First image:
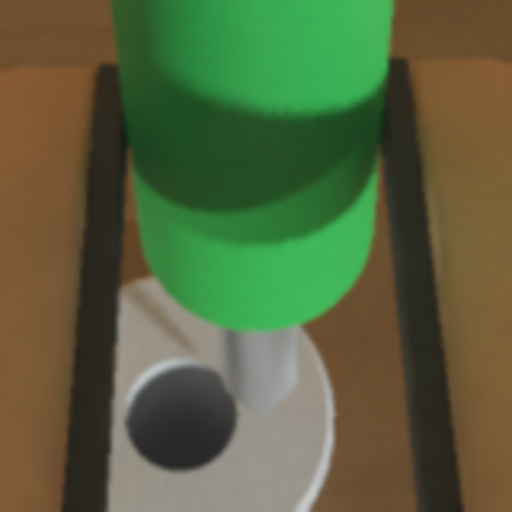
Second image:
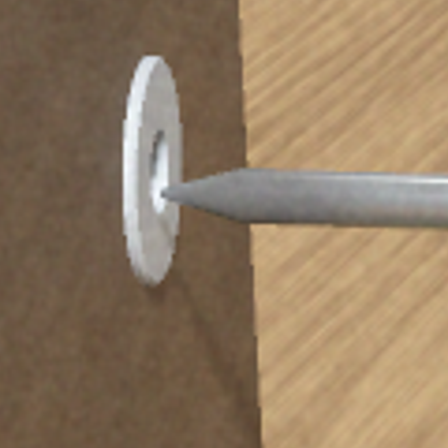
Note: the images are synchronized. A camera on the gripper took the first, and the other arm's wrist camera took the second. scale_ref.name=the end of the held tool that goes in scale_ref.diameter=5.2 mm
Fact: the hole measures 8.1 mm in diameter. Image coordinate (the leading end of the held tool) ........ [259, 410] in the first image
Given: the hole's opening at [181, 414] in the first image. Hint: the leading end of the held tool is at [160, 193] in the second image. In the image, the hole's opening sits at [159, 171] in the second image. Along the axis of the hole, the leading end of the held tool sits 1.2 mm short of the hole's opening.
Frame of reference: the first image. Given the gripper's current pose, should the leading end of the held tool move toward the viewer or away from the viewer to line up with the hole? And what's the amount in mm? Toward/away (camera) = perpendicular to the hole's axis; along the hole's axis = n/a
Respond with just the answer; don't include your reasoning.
Away, 1 mm
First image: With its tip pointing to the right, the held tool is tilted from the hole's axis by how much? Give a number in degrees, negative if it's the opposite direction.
0
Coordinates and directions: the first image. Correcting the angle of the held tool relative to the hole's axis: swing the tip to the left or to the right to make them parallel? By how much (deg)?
0°
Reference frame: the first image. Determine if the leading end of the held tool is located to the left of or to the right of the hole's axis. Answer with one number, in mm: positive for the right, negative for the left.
6
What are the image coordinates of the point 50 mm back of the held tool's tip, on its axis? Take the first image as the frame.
[252, 55]
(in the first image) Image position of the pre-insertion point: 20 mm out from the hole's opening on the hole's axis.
[168, 301]
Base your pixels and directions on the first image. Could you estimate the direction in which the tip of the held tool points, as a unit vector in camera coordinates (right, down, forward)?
[0.02, 0.63, 0.78]
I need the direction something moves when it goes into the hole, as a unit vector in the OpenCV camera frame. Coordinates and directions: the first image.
[0.02, 0.63, 0.78]
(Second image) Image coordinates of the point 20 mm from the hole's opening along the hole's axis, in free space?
[367, 178]
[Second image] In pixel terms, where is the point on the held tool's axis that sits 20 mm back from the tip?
[372, 200]
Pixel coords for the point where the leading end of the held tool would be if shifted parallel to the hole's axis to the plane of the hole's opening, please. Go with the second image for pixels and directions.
[147, 192]
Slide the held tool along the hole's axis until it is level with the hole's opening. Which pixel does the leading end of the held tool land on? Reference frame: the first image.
[260, 416]
